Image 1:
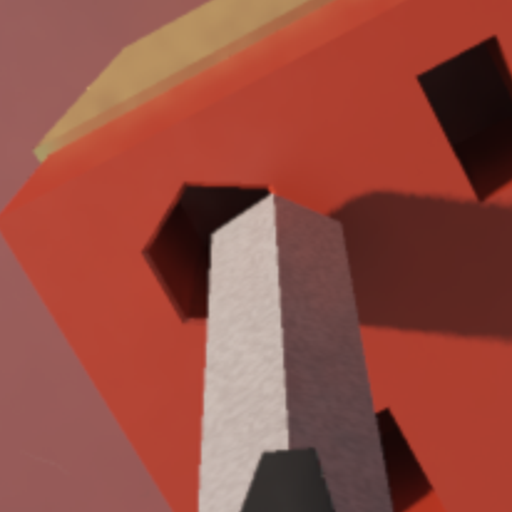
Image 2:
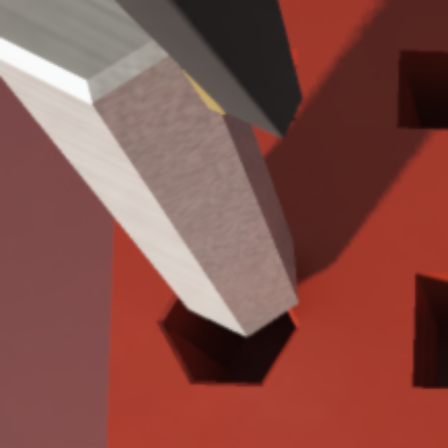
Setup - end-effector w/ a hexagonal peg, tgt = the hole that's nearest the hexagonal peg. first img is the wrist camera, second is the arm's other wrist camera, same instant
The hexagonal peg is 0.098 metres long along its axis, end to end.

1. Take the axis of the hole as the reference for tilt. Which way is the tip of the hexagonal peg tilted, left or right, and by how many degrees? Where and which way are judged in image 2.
Left, 6 degrees
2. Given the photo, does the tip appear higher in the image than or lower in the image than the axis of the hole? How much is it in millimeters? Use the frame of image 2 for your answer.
6.9 mm higher
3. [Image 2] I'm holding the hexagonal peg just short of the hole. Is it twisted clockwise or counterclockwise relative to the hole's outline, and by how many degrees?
Clockwise, 23 degrees.
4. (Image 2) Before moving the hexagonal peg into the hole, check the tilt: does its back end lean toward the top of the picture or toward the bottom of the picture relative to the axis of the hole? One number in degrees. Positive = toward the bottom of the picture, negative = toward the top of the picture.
1
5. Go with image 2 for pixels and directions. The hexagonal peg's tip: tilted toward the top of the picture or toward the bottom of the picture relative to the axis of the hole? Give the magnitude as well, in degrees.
1 degree up
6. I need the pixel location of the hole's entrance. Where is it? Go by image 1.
[226, 255]
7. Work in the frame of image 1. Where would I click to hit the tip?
[279, 259]
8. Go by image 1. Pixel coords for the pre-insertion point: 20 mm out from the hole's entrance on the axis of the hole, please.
[218, 297]
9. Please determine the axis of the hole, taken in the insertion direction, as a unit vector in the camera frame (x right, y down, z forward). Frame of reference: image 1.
[0.00, -0.31, 0.95]
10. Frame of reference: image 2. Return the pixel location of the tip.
[242, 276]
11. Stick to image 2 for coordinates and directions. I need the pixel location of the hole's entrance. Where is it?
[228, 323]
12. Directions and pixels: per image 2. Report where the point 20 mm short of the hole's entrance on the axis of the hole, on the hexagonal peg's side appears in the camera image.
[192, 292]
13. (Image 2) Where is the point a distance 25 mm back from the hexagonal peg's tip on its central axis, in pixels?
[217, 232]
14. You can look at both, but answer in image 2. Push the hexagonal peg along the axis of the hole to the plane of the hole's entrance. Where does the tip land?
[248, 283]
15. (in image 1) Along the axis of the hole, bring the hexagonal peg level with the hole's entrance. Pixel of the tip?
[280, 251]
